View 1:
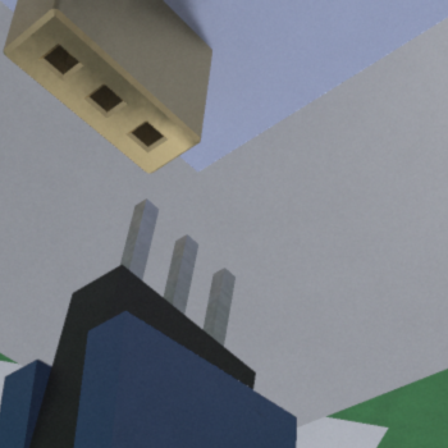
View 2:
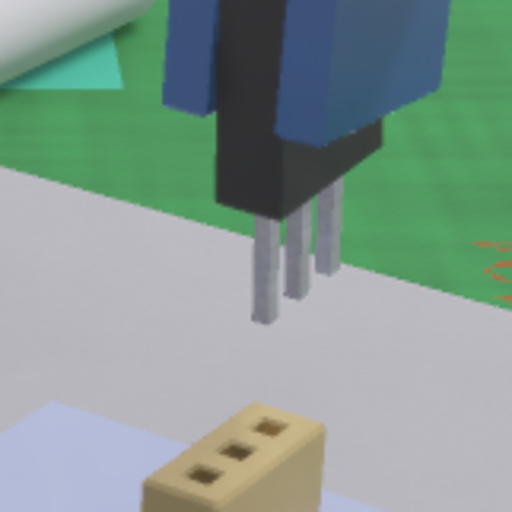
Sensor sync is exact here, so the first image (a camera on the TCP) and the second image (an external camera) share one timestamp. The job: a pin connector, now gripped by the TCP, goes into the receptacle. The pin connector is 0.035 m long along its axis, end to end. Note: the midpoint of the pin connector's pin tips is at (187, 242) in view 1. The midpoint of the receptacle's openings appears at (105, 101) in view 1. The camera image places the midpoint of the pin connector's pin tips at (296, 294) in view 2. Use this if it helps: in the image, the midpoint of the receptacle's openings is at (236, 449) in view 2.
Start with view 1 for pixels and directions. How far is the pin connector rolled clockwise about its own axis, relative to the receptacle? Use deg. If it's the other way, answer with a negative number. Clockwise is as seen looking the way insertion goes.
0
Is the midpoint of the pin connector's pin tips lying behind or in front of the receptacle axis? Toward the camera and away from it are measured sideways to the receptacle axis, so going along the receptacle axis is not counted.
behind
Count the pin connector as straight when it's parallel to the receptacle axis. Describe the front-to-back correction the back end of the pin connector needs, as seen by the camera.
Leaning away from the camera
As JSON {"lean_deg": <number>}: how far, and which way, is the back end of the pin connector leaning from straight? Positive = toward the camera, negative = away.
{"lean_deg": 2}
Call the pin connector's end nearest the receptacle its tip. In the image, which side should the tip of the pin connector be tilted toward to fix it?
Left
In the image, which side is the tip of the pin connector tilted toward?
Right
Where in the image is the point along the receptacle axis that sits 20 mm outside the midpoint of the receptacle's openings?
(70, 273)
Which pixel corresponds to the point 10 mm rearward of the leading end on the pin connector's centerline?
(169, 325)
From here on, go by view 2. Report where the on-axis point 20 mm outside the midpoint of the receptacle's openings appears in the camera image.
(249, 221)
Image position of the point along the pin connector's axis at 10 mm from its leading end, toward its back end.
(299, 184)
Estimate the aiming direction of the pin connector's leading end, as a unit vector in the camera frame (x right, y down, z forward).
[0.01, 0.85, 0.52]
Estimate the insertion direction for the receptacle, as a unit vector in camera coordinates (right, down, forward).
[-0.03, 0.88, 0.47]
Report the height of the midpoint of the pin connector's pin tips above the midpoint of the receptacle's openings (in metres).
0.010
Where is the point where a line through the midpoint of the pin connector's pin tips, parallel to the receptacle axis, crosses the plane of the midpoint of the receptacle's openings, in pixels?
(289, 398)
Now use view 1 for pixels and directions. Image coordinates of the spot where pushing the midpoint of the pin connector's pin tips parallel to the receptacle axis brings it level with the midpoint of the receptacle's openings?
(197, 167)
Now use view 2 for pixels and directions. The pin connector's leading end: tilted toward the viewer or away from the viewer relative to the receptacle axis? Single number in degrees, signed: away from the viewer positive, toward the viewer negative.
3
